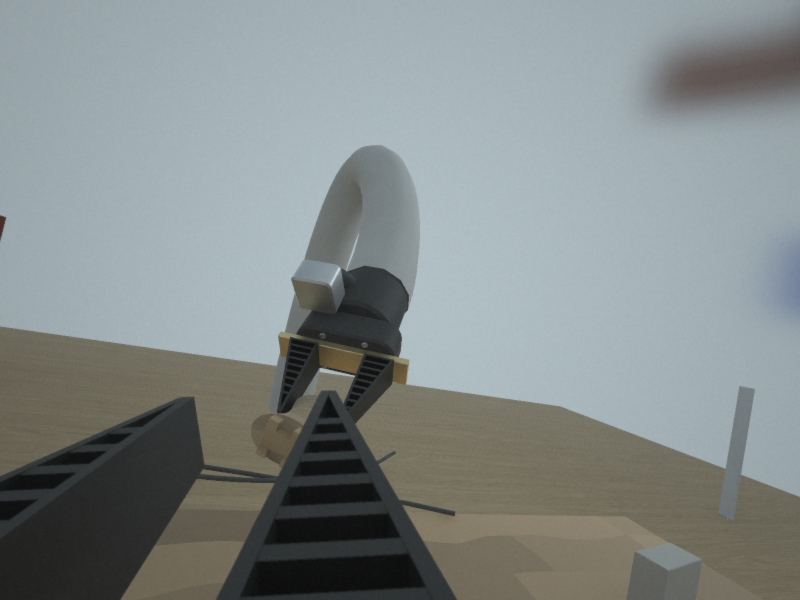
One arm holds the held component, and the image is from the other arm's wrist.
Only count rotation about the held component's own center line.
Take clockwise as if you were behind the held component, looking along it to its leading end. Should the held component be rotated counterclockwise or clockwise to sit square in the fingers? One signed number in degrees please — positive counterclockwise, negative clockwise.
-12
